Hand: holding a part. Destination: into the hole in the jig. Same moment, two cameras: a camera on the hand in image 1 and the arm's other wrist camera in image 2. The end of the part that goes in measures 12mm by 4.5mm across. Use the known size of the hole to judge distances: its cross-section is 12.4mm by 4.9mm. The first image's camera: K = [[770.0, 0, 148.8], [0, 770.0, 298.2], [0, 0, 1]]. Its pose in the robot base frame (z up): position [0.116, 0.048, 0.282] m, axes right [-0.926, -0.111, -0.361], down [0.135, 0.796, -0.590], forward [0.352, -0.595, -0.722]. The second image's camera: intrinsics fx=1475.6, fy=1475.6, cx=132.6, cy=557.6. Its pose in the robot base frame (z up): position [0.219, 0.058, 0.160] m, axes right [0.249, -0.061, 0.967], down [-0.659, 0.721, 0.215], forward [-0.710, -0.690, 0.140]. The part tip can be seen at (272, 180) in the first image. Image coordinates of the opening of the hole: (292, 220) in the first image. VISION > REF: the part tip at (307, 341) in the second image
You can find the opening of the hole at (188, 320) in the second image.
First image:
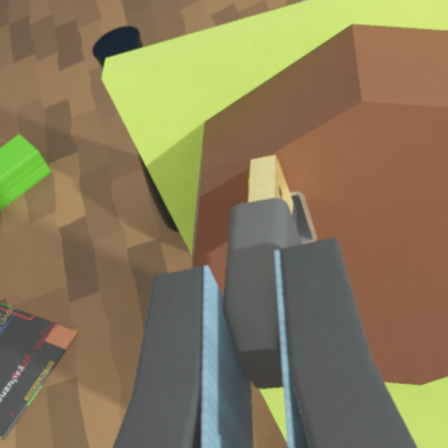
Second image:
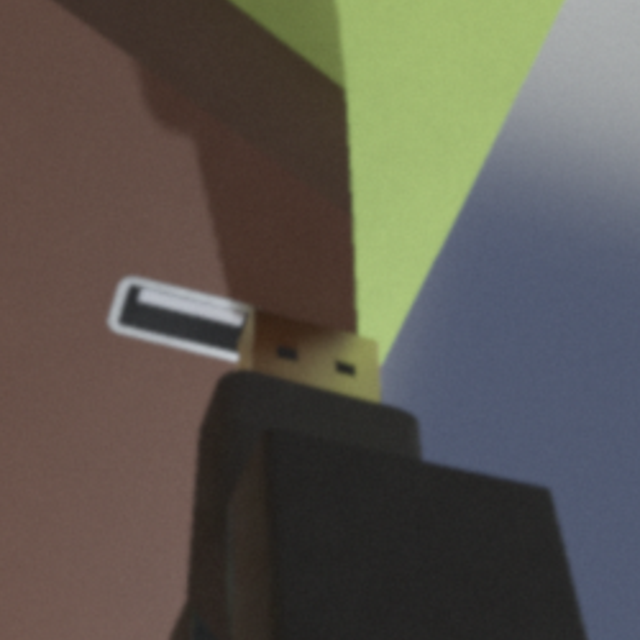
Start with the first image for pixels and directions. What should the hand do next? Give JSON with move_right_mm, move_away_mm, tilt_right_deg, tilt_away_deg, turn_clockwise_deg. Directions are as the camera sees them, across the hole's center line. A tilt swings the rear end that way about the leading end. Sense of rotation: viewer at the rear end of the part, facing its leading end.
{"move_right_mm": 3.5, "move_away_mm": 10.4, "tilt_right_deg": 2, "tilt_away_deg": -2, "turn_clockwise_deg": 0}
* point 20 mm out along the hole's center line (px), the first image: (296, 307)
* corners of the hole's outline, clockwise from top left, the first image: (271, 199), (298, 194), (313, 239), (287, 244)
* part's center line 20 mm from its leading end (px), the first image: (268, 272)
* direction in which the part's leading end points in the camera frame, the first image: [0.12, -0.81, 0.57]
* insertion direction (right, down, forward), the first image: [0.08, -0.79, 0.60]
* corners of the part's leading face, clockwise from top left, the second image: (252, 305), (379, 339), (361, 376), (237, 344)
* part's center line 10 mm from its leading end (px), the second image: (308, 411)
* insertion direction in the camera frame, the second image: [0.07, -0.74, 0.67]
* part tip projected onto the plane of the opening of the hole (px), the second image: (307, 339)
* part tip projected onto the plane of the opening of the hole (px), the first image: (272, 179)
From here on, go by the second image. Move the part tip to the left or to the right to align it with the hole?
left
